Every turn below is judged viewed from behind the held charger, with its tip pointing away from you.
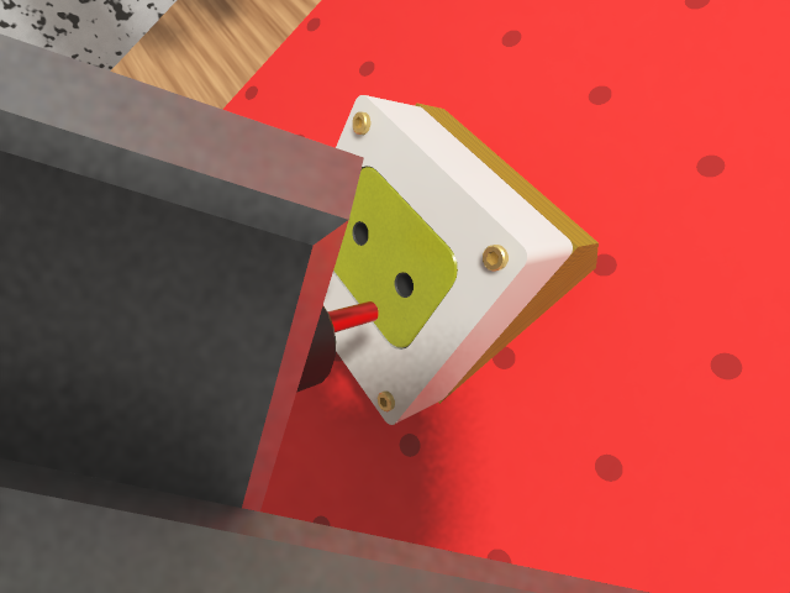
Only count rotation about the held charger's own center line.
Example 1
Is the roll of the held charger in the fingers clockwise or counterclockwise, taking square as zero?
Clockwise
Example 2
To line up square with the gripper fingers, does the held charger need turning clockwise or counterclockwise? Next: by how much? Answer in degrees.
10° counterclockwise
